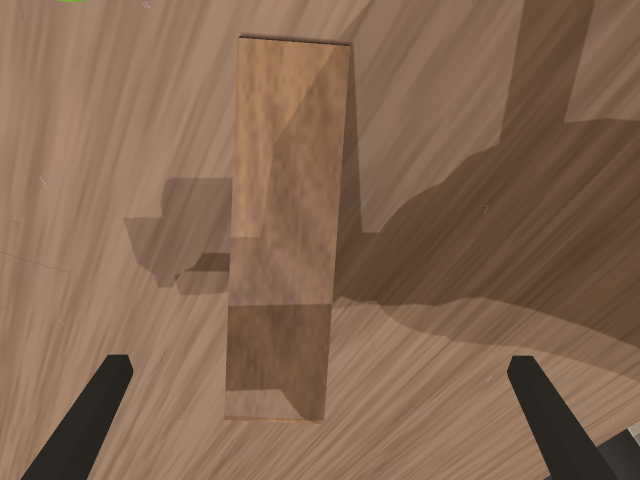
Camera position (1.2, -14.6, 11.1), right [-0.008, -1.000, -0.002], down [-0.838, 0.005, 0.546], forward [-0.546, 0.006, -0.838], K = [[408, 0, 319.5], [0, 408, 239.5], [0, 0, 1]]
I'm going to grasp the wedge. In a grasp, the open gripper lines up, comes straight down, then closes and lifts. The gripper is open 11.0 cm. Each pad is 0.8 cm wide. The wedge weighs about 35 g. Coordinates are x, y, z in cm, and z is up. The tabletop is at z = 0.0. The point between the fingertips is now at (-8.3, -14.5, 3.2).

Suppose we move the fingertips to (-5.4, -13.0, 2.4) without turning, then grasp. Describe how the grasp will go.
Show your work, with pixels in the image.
Open fingertips: (58, 267) and (469, 268)
Their height above the table: 2.4 cm
Way in: clear.
The fingers overlap it by 0.6 cm from their tips.
Width at the pads: 2.6 cm
Once gripped, the pads press on it head-on.
Weight: about 35 g
Center of mass: (285, 264), 0.5 cm horizontally from the middle of where it's gripped
The pads can hold that.
Answer: It's held firmly, and lifts cleanly.
